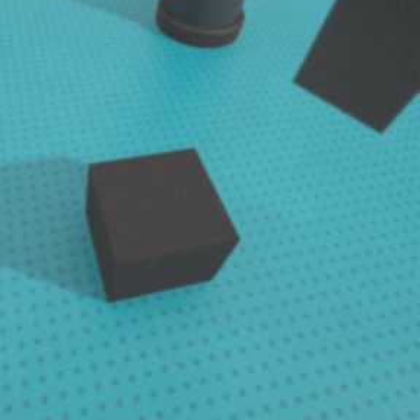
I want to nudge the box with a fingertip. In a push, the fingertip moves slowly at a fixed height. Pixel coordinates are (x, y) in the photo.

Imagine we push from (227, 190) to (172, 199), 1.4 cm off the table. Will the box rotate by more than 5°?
Yes
